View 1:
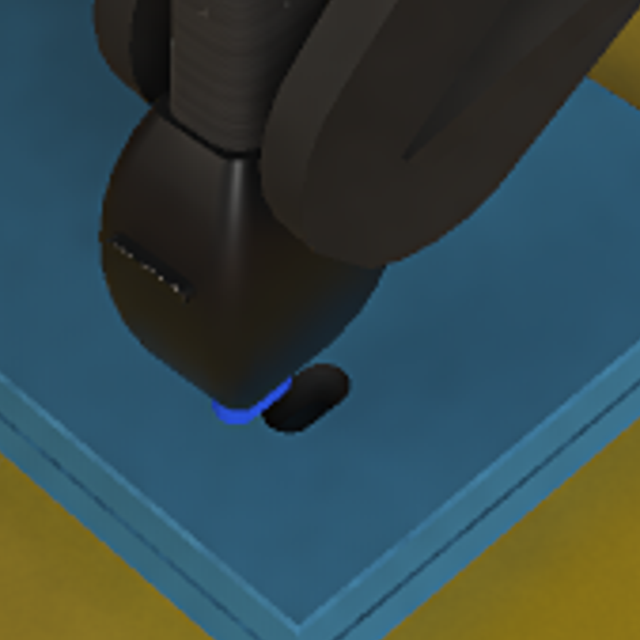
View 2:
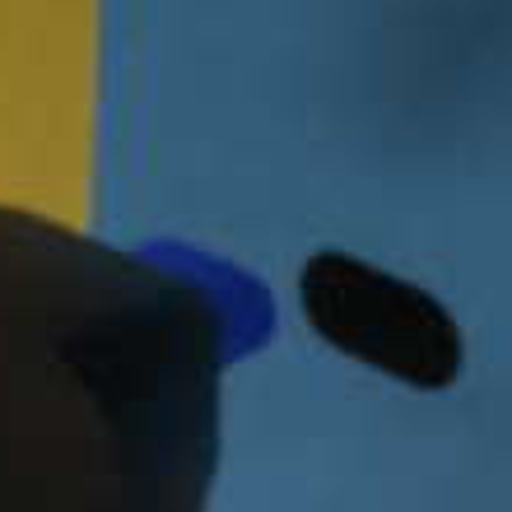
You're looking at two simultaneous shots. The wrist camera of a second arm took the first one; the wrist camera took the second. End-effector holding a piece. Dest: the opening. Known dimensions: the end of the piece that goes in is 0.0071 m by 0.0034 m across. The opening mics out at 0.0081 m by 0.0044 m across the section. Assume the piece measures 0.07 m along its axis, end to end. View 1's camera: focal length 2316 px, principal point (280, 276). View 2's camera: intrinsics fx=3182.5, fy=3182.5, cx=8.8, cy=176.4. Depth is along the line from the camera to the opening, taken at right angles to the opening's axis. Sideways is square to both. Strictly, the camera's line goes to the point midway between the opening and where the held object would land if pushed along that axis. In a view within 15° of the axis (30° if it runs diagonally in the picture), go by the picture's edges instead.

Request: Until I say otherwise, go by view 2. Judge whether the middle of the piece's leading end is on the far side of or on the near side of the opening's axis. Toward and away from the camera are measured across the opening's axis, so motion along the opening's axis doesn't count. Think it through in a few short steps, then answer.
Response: View 2: leading end at (211, 290), opening at (379, 319)
View 1: leading end at (252, 394), opening at (306, 397)
Let g be the gap along the axis, d the offset away from view 2's camera, and s the offset downward in view 2
s ≈ -4.0 mm
In view 2 it looks 5.1 mm out along the axis: 0.71 g + 0.7 d + 0.02 s = 5.1
In view 1 it looks 0.1 mm out along the axis: 0.63 g - 0.78 d - 0.02 s = 0.1
Solving: g = 4.1 mm, d = 3.3 mm
=> far side
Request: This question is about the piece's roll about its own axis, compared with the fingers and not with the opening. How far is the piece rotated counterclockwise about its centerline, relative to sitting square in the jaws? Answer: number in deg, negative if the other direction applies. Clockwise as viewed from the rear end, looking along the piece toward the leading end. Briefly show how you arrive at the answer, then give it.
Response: Across its leading end, its midline runs from (210, 329) to (212, 251)
Square in the fingers, that would run from (206, 327) to (216, 254)
So it's rolled about 8° counterclockwise
=> 8
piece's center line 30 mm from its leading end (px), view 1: (250, 106)
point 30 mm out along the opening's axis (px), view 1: (311, 119)
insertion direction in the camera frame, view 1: [0.00, 0.67, 0.74]
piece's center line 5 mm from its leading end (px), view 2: (123, 335)
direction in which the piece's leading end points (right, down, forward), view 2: [0.70, -0.31, 0.64]
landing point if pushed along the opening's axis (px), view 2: (280, 256)
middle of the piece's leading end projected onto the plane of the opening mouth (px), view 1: (252, 428)
